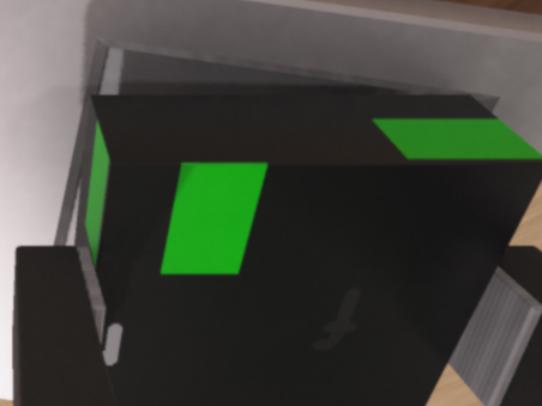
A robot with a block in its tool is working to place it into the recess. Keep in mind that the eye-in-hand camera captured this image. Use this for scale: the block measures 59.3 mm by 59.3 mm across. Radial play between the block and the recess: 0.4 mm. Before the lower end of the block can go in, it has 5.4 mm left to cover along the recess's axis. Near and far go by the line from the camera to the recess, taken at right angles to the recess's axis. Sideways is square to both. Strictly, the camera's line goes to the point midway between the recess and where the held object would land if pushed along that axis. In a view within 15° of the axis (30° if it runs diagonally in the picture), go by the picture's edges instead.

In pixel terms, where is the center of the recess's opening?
(234, 229)
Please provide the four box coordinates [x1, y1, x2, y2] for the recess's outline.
[46, 51, 481, 371]
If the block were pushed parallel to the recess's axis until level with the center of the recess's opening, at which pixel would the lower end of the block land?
(235, 229)
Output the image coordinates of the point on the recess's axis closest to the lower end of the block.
(239, 246)
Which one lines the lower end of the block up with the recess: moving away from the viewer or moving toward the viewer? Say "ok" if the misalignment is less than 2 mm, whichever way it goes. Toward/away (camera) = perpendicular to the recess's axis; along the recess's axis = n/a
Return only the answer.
ok
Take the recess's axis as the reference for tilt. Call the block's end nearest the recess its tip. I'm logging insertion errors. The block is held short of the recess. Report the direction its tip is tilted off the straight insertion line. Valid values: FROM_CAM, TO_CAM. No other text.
TO_CAM
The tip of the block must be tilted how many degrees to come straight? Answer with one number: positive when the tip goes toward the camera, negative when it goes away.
-3.5°
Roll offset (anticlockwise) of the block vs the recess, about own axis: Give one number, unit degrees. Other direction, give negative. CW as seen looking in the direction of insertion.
5.7
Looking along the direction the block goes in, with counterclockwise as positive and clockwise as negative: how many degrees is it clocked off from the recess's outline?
5.7°
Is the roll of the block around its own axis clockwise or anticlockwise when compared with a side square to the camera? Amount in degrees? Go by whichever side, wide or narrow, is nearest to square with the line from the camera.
clockwise, 30.9°
